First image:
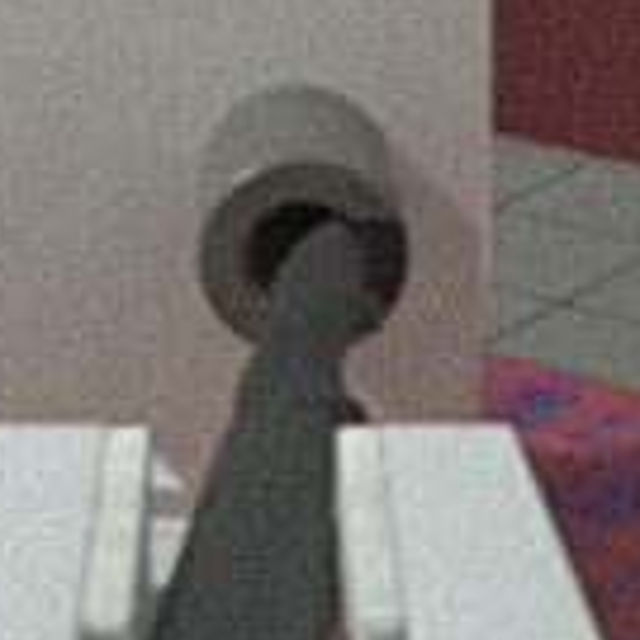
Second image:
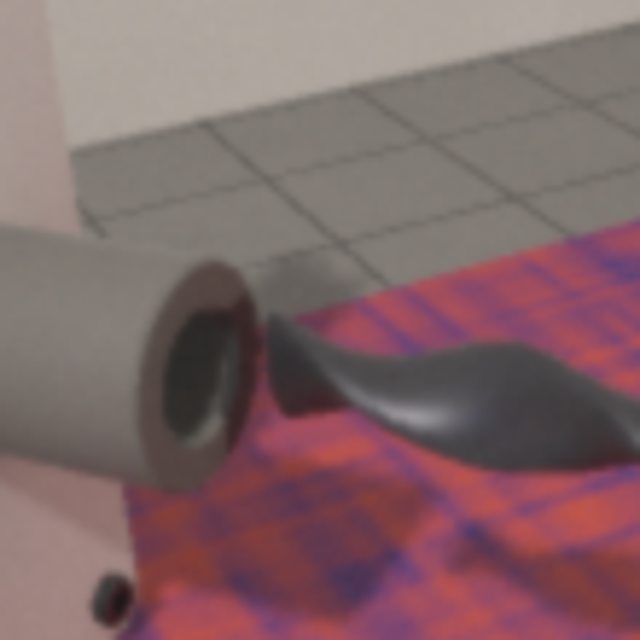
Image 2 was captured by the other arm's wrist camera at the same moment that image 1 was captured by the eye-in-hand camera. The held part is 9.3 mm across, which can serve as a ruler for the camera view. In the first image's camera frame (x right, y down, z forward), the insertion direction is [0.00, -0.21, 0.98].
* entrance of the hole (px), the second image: (202, 376)
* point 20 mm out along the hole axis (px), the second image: (442, 423)
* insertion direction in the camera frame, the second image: [-0.88, -0.14, 0.45]
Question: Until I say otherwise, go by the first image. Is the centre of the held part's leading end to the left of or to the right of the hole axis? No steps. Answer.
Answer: right
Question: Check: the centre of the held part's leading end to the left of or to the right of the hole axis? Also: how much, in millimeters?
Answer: 2.7 mm right
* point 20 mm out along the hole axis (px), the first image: (309, 347)
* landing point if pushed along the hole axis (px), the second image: (219, 353)
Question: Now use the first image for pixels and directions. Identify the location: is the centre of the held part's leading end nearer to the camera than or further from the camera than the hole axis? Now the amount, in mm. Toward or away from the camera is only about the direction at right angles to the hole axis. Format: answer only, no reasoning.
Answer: 0.4 mm nearer
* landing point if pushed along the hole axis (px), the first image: (334, 251)
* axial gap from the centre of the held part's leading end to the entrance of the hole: 5.6 mm
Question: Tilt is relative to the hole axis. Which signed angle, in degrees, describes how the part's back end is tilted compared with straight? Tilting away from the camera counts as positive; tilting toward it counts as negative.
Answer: -5°
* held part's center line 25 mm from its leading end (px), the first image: (312, 369)
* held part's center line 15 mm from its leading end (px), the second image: (453, 396)
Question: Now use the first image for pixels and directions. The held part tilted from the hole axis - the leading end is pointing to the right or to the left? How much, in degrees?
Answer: 6 degrees right
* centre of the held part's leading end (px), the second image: (282, 365)
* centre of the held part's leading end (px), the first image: (337, 274)
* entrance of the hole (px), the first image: (303, 258)
